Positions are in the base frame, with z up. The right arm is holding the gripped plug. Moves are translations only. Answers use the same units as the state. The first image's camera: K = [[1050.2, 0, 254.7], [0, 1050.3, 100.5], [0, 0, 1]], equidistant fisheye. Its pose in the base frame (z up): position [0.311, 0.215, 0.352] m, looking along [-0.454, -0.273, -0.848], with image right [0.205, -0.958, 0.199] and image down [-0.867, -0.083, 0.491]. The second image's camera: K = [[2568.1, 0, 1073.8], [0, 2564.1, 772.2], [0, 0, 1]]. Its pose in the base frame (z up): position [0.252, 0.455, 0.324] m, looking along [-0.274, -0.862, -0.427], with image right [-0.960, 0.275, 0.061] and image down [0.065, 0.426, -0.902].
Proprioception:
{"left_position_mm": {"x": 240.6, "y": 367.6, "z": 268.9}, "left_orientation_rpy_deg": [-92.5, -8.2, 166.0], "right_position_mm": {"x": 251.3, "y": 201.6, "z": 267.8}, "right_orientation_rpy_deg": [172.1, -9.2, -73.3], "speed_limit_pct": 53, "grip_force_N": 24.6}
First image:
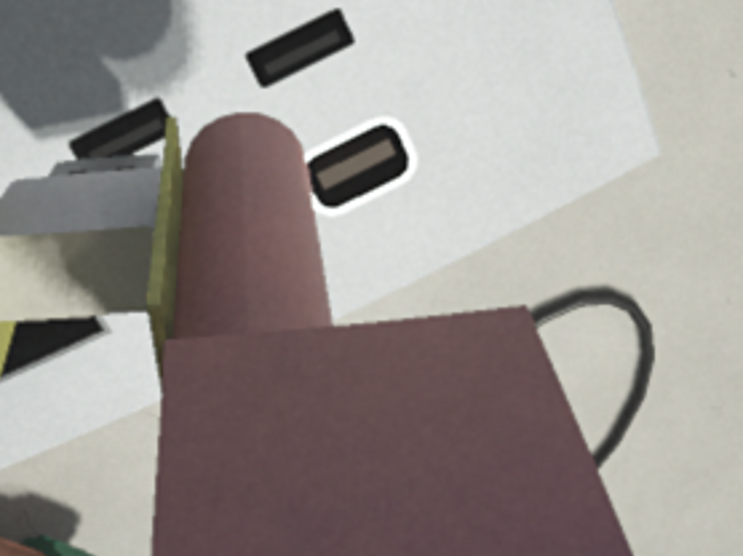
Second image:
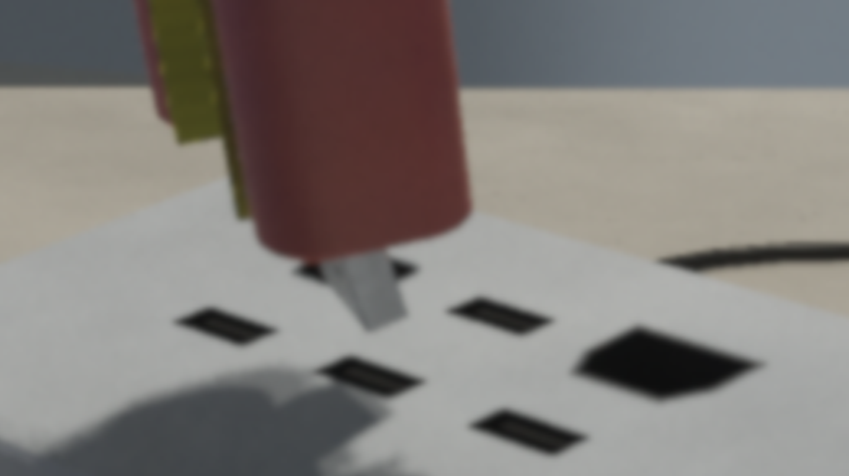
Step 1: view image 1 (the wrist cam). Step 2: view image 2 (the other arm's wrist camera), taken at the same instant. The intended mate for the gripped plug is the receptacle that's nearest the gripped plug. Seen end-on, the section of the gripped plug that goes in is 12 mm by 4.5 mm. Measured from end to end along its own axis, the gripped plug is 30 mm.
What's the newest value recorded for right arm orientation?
[172.1, -9.2, -73.3]
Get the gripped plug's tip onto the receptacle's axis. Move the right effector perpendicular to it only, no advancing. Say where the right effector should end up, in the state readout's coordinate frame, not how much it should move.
{"x": 252.9, "y": 200.3, "z": 267.7}
